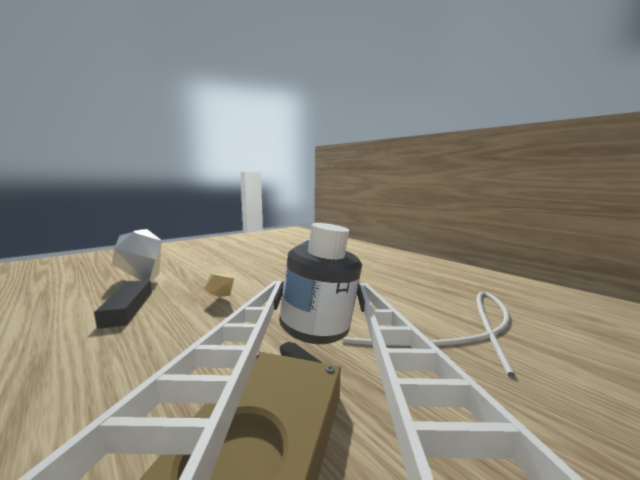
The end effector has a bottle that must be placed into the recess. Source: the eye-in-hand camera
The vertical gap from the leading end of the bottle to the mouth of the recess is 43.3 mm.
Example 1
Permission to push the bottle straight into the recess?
Not yet. Tilt the bottle's back end 8° left, pivoting on its bottom. Move the bottle 36.4 mm left and 18.6 mm to the near side. Then guide it straight in.
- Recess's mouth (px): [233, 450]
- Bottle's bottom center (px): [314, 325]
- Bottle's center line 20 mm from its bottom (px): [320, 286]
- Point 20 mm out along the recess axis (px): [230, 410]
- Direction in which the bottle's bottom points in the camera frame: [-0.16, 0.96, 0.21]
